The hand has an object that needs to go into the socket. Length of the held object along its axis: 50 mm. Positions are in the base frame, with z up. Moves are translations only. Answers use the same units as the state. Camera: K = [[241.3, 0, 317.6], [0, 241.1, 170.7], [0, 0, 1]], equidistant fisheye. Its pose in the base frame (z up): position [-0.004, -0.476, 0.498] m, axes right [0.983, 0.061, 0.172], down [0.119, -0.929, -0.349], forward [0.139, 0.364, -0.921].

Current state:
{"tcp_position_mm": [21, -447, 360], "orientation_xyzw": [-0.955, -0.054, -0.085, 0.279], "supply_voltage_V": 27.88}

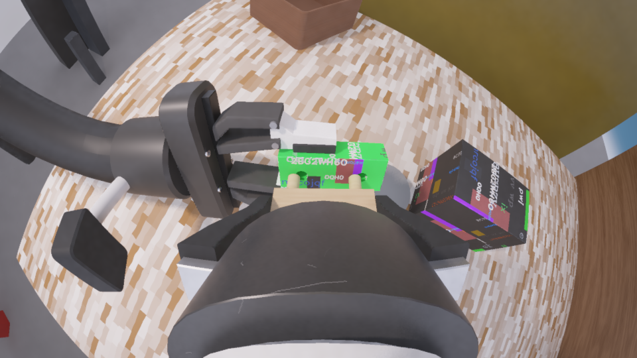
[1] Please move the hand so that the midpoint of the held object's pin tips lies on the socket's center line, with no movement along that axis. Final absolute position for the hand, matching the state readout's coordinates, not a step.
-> [26, -447, 361]

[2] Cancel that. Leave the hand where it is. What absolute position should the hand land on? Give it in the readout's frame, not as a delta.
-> [21, -447, 360]

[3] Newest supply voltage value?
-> 27.88 V
